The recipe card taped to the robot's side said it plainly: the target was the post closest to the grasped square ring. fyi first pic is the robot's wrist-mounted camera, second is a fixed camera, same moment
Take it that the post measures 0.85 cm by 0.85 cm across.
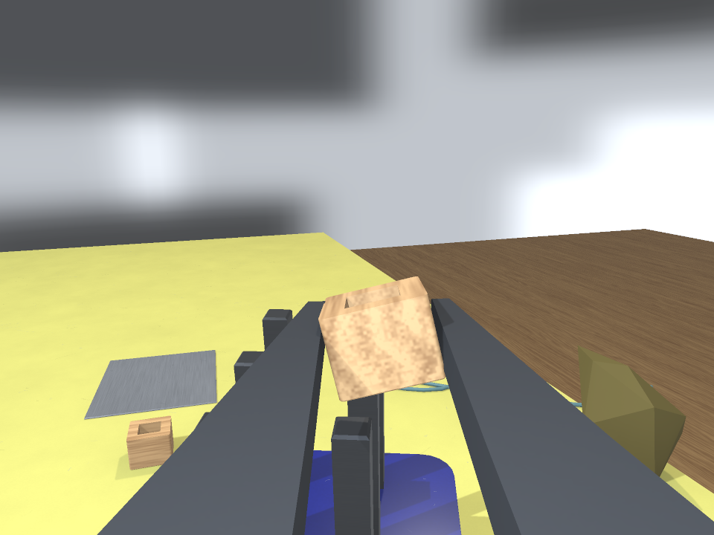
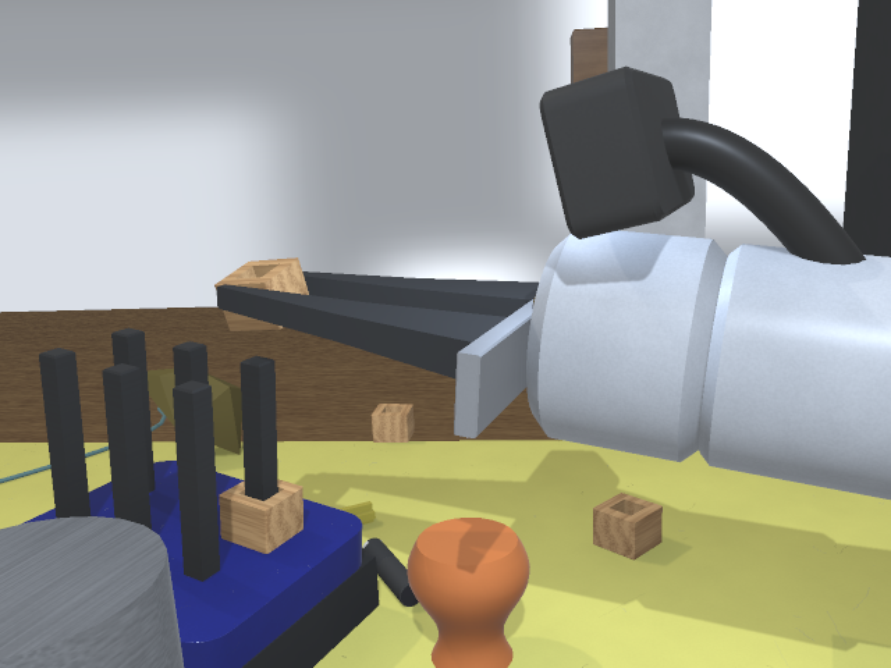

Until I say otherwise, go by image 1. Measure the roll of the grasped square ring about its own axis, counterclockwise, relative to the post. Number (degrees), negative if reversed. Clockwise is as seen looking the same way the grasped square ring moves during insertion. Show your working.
Across its leading end, its midline runs from [341, 383] to [440, 361]
Matched to the post, that would run from [342, 381] to [440, 362]
So it's rolled about 5° counterclockwise
=> 5

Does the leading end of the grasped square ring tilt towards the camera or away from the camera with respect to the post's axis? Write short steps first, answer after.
If it were straight, the grasped square ring would be seen about 61° from end-on
It's seen about 71° from end-on
Its rear end leans 71 - 61 = 10° away from the camera, so its leading end points towards the camera
=> towards

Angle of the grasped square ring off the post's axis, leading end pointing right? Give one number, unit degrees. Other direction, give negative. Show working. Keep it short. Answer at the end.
Leading end at [390, 372]
10 mm back along its center line: [380, 329]
If it were straight, that would be at [390, 330]
The difference has a component of 10.2 px left
At about 4.65 px/mm, that's 10.2 / 4.65 = 2.2 mm
Its rear end leans asin(2.2 / 10) = 13° that way, so its leading end points right
=> 13

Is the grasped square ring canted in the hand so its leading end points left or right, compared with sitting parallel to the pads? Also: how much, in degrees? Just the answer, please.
right, 12°

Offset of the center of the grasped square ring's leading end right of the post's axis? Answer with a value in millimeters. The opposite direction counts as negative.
8.9
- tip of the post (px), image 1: [351, 425]
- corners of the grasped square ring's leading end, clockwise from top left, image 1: [344, 367], [434, 346], [447, 378], [339, 403]
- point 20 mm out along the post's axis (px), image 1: [349, 346]
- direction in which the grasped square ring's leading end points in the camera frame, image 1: [0.24, 0.96, 0.14]
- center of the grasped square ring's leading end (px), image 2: [271, 316]
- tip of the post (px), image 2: [257, 359]
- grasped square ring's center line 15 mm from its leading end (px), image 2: [259, 278]
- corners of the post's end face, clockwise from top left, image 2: [242, 360], [256, 355], [272, 359], [258, 364]
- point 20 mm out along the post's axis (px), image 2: [255, 304]
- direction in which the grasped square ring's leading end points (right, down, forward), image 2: [0.21, 0.89, 0.40]
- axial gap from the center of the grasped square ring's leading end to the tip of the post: 13.6 mm
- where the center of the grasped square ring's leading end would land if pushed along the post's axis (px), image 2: [272, 353]
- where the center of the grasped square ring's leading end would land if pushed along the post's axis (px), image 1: [390, 425]

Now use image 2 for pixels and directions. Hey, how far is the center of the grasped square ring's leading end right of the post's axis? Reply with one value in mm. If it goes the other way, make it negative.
5.2

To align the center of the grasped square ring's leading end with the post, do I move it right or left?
left

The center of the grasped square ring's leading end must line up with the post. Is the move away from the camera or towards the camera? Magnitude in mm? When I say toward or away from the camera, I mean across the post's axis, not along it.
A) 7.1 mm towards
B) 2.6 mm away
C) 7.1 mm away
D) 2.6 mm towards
A
